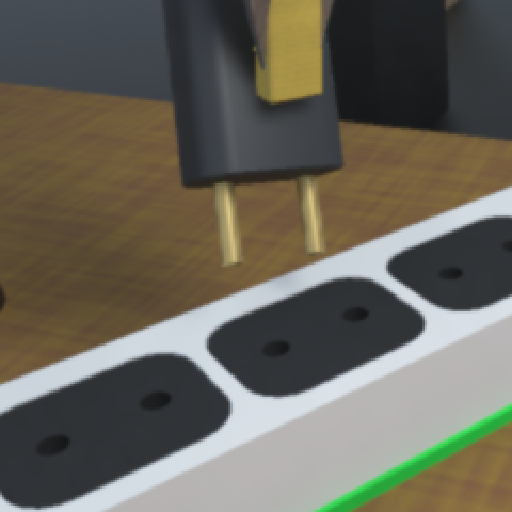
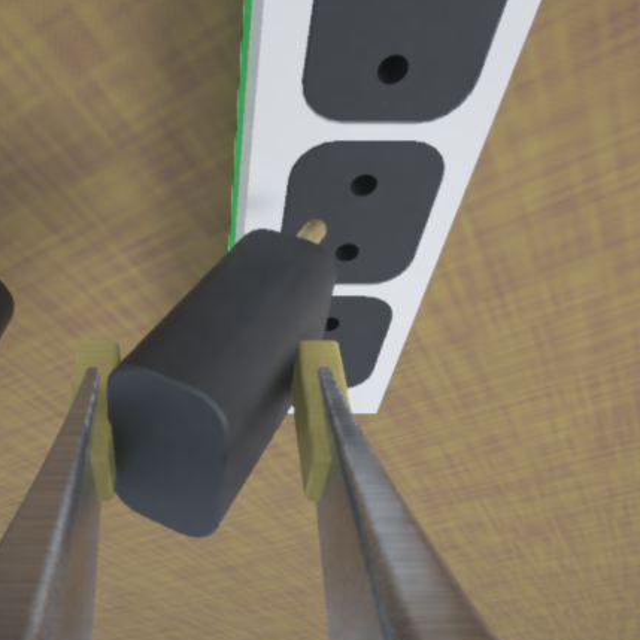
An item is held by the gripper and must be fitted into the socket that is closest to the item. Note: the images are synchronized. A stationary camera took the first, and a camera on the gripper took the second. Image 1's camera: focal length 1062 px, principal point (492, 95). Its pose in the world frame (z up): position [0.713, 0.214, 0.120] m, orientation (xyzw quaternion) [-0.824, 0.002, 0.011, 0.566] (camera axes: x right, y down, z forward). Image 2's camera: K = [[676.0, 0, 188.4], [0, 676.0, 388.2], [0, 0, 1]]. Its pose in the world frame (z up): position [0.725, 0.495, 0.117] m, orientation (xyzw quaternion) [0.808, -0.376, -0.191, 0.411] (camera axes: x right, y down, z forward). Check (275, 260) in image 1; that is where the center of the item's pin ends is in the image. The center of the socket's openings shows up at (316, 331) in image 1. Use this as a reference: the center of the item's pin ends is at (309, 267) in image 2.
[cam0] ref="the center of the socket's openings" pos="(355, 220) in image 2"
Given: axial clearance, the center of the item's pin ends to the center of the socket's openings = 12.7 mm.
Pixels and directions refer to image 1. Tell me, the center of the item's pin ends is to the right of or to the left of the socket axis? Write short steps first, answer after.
Tip at (275, 260), socket at (316, 331)
Gap along the axis ≈ 12.7 mm
Pushed straight in, it lands at (280, 312)
Its miss has a component of 34.2 px left
Scale that way ≈ 4.85 px/mm
Offset = 34.2 / 4.85 = 7.1 mm
Final answer: left

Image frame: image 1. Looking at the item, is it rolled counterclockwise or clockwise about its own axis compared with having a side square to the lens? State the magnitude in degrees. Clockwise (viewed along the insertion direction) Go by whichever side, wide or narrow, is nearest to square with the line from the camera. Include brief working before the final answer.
Across its tip, its midline runs from (222, 267) to (324, 253)
Square to the camera, that would run from (218, 268) to (330, 251)
So it's rolled about 26° counterclockwise
Final answer: counterclockwise, 26°

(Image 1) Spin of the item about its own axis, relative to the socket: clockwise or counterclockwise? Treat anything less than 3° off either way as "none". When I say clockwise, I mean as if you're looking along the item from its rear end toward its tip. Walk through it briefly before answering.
Across its tip, its midline runs from (222, 267) to (324, 253)
Matched to the socket, that would run from (222, 267) to (324, 253)
So it's rolled about 0°
Final answer: none

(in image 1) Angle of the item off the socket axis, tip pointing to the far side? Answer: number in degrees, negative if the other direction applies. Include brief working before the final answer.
If it were straight, the item would be seen about 61° from end-on
It's seen about 92° from end-on
Its rear end leans 92 - 61 = 31° to the far side, so its tip points to the near side
Final answer: -31

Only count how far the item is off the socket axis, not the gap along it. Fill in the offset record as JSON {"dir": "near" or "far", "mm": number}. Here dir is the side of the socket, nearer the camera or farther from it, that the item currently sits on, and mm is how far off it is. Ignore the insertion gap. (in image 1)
{"dir": "far", "mm": 9.1}

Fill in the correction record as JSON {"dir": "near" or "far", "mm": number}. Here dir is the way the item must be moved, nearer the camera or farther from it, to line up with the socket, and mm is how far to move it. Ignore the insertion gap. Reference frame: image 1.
{"dir": "near", "mm": 9.1}

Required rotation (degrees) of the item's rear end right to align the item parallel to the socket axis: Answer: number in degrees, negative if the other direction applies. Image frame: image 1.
1
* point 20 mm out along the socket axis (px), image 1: (309, 246)
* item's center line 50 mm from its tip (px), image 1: (247, 29)
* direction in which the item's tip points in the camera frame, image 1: [0.15, 0.98, -0.15]
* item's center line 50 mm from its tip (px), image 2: (205, 403)
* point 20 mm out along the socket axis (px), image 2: (369, 284)
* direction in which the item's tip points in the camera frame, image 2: [0.46, -0.57, 0.68]
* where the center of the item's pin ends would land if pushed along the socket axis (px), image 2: (303, 228)
